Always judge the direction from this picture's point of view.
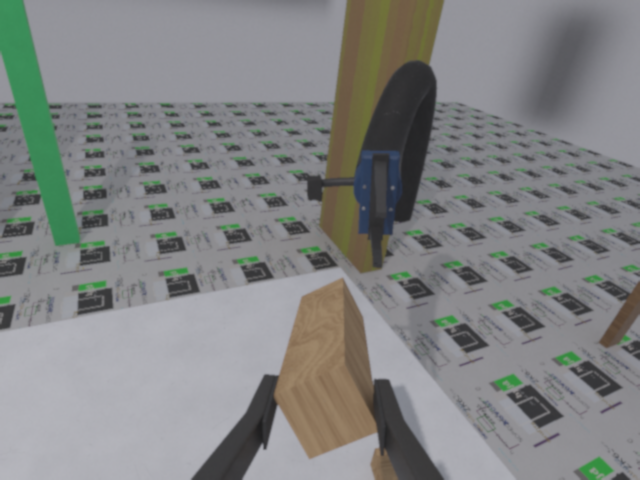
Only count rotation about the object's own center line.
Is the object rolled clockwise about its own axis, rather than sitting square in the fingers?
No

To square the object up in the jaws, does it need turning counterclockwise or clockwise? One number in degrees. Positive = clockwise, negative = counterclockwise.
27
